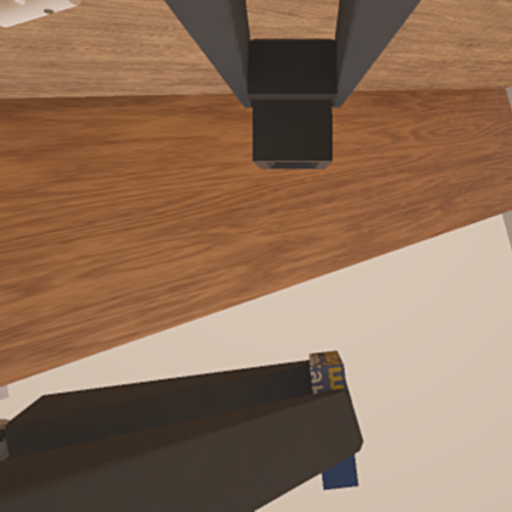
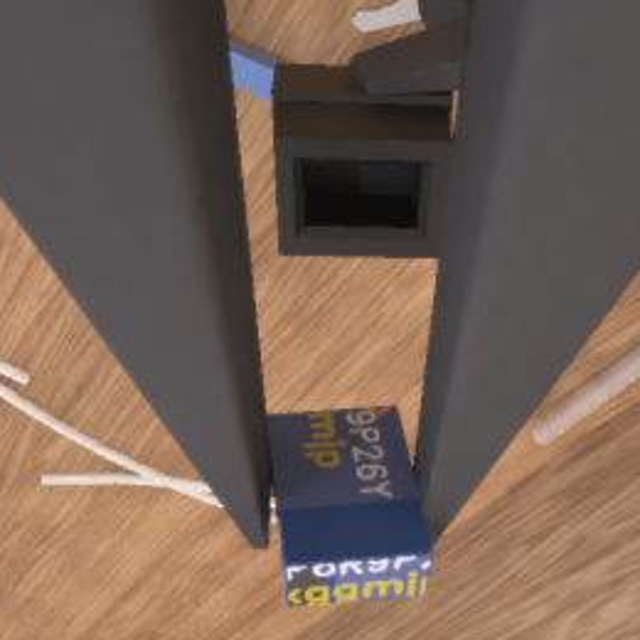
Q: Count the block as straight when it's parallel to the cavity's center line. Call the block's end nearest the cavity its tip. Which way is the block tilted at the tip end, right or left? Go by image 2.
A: Left

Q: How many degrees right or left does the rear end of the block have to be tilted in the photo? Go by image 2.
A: 8° left.

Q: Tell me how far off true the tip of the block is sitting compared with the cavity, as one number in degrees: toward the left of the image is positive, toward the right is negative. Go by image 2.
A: 8°

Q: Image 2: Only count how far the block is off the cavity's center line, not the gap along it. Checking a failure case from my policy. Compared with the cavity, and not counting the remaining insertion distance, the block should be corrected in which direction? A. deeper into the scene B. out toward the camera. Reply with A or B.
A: B

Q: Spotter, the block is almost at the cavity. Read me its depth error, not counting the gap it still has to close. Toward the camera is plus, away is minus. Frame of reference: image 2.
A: -11.0 mm

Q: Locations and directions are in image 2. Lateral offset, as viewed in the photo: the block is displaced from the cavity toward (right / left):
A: Left

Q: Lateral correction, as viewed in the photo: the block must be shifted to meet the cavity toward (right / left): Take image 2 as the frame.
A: Right

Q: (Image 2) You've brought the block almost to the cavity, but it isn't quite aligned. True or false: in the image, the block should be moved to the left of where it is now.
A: False

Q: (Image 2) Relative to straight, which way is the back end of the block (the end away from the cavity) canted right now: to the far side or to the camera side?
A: Far side
